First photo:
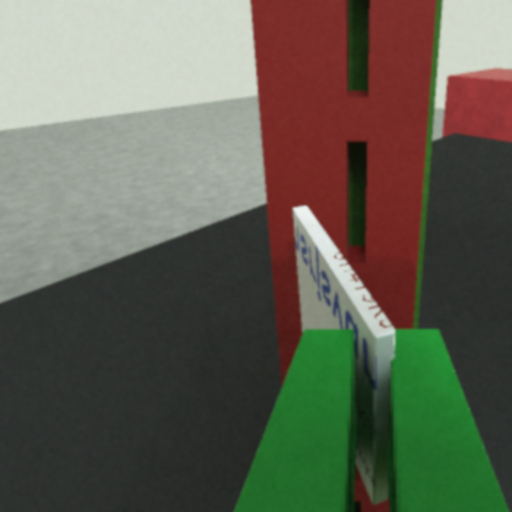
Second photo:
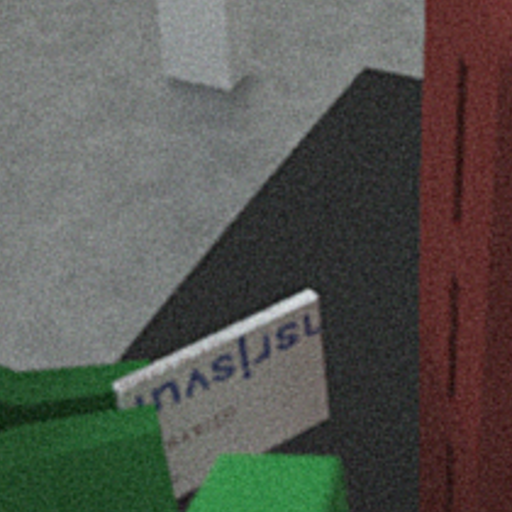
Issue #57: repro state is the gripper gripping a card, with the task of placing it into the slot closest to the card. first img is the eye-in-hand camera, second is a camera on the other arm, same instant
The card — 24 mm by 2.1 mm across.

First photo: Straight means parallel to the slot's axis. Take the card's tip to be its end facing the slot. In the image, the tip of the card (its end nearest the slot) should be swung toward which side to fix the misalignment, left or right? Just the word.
right
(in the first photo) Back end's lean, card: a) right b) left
a
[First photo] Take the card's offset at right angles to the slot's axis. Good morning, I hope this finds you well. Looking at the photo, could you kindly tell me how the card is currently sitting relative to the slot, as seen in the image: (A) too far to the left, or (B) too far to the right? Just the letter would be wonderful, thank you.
A
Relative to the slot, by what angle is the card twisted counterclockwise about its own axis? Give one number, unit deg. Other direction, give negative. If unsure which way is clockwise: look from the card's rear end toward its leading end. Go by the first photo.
+1
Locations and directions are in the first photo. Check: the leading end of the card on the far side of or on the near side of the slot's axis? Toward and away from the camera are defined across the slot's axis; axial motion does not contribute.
Far side
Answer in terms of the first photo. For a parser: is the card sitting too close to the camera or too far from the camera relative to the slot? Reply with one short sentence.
It is too far from the camera.
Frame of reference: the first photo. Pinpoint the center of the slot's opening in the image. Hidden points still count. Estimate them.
x=356, y=205
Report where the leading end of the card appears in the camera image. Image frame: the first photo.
x=304, y=274
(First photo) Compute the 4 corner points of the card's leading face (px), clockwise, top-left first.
x=292, y=207, x=306, y=205, x=314, y=331, x=302, y=334
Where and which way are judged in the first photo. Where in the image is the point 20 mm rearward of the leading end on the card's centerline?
x=344, y=352
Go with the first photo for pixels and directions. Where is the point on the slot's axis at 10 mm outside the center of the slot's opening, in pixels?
x=354, y=227
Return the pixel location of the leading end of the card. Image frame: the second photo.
x=320, y=355
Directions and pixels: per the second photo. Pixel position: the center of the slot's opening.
x=453, y=345
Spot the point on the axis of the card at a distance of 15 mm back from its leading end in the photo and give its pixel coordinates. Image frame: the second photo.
x=234, y=398
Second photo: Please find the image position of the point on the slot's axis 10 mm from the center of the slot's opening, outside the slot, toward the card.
x=385, y=357
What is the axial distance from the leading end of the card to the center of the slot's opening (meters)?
0.018
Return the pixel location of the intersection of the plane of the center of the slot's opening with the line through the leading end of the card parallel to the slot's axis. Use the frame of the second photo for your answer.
x=436, y=334
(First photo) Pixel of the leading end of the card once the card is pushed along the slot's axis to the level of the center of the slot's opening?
x=316, y=227
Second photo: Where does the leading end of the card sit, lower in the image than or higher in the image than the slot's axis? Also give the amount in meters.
0.002 m higher
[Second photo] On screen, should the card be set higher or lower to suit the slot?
lower
